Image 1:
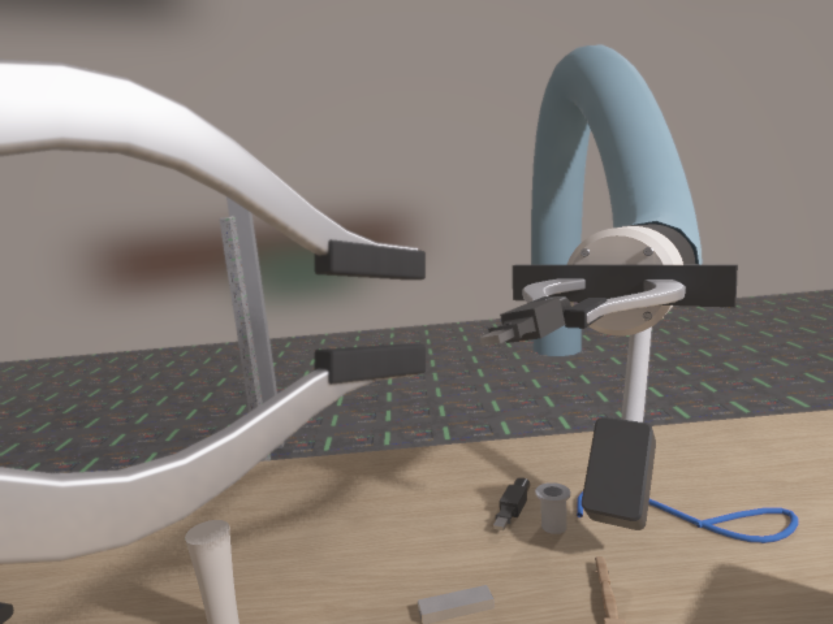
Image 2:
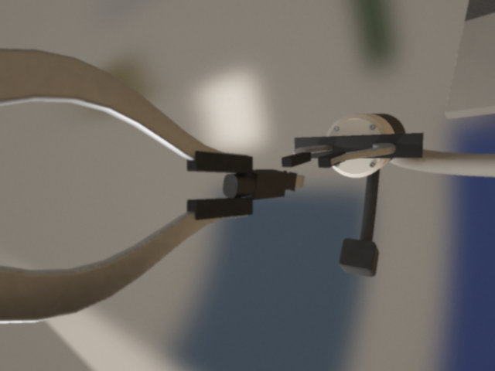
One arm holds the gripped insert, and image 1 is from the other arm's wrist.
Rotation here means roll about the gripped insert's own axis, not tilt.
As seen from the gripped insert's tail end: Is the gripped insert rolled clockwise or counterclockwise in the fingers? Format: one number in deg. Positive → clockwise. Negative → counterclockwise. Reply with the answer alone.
11.9
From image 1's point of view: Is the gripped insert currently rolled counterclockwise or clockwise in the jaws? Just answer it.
counterclockwise
